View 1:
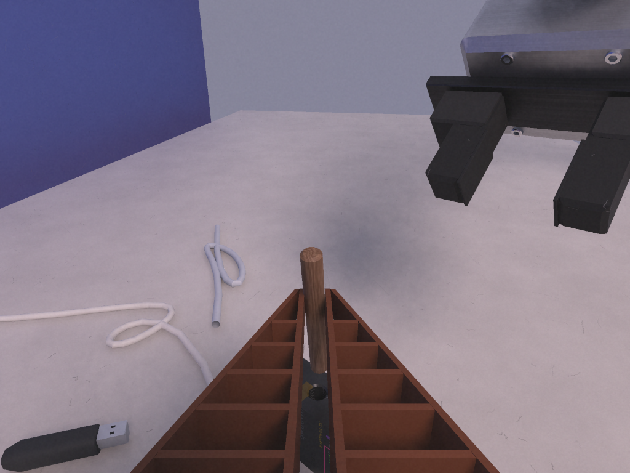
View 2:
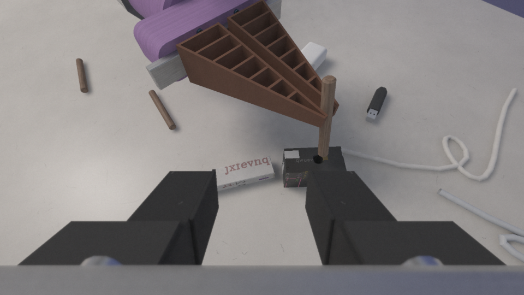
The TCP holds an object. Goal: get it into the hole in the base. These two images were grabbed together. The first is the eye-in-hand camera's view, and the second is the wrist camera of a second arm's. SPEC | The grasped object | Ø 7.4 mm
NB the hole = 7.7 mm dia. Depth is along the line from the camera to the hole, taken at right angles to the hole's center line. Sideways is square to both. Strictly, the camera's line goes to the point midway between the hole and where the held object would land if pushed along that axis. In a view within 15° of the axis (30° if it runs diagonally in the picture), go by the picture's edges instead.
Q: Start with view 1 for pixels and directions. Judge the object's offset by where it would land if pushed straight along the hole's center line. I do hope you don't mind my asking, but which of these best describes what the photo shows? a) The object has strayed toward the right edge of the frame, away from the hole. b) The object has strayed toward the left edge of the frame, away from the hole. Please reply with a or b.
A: a

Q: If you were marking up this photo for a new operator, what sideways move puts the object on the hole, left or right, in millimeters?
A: Left, 0.7 mm

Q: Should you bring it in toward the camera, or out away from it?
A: In toward the camera

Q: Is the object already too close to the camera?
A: No

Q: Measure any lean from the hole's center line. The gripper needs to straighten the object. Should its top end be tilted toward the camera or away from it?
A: away

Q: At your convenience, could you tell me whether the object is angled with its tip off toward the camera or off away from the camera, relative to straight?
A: Away

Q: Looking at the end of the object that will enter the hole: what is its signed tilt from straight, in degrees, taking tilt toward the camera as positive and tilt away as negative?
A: -14°

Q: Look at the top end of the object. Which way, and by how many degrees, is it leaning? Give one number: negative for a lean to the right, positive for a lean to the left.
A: +3°
